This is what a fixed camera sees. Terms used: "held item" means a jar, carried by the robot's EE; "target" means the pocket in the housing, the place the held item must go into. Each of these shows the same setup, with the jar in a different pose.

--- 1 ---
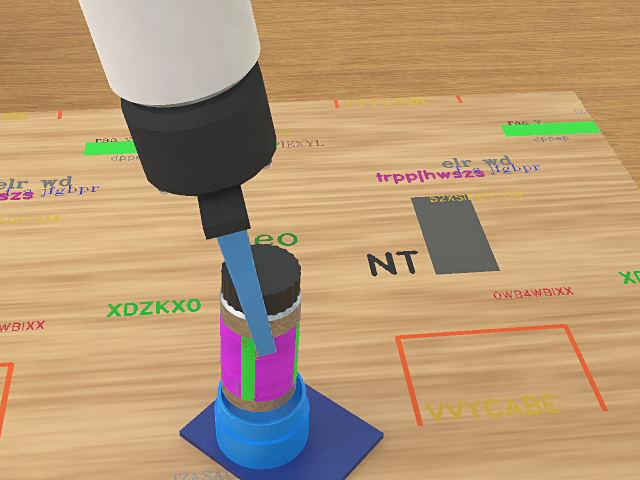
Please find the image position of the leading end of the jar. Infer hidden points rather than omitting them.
(258, 385)

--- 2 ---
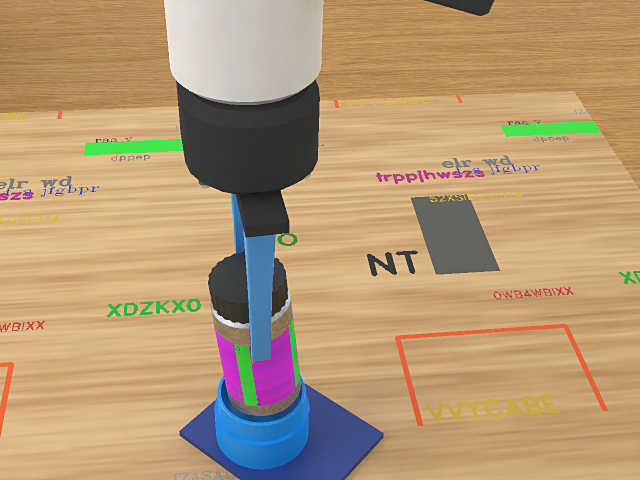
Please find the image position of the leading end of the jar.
(264, 389)

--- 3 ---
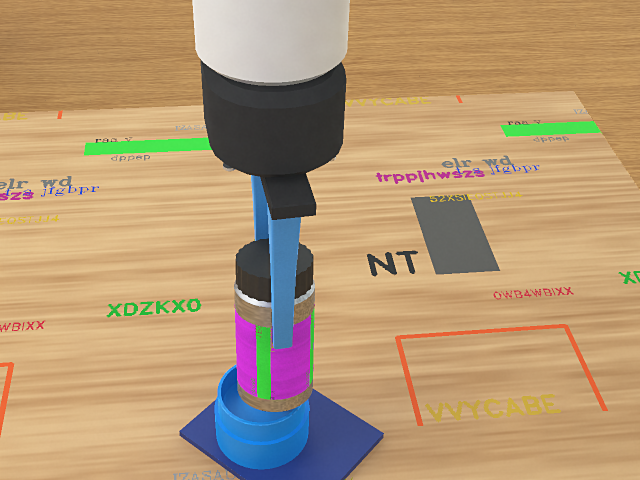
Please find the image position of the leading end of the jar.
(275, 389)

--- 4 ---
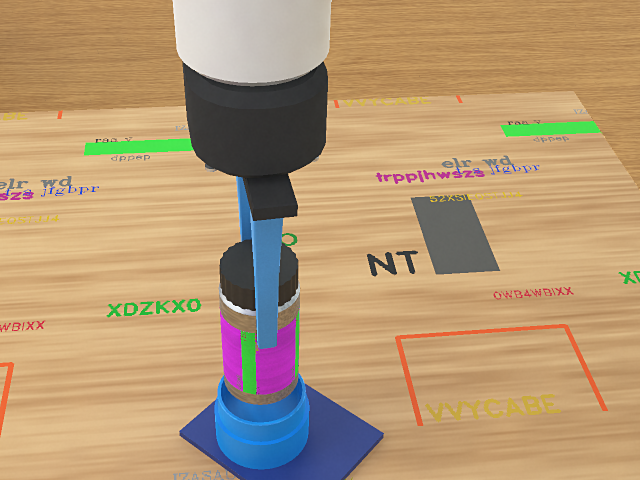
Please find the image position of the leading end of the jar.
(261, 378)

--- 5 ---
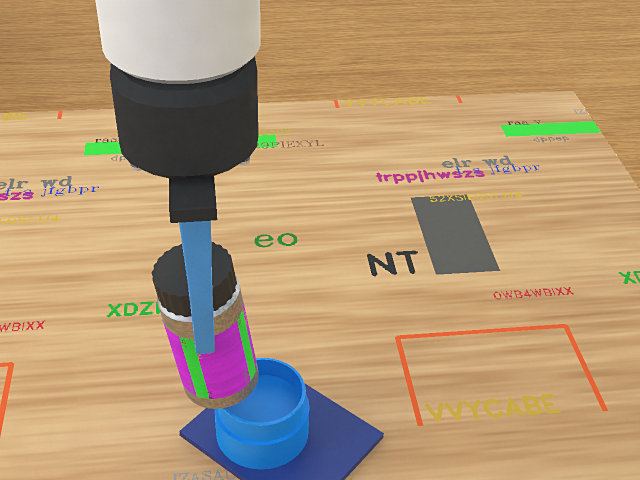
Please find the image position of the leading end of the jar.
(221, 380)

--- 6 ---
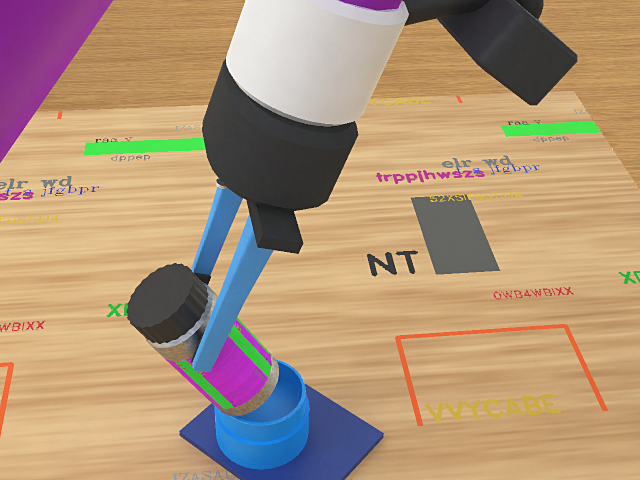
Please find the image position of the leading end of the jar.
(248, 385)

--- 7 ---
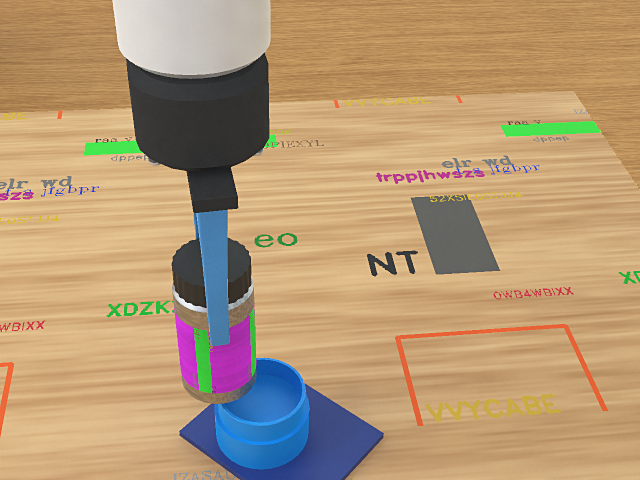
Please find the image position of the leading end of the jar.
(219, 378)

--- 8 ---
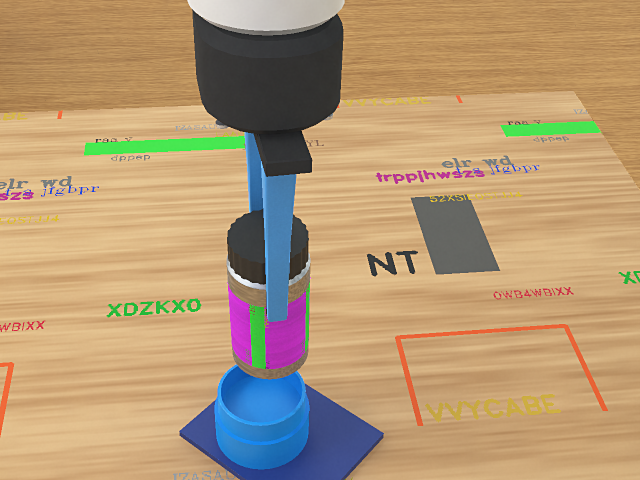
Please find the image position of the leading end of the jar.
(270, 352)
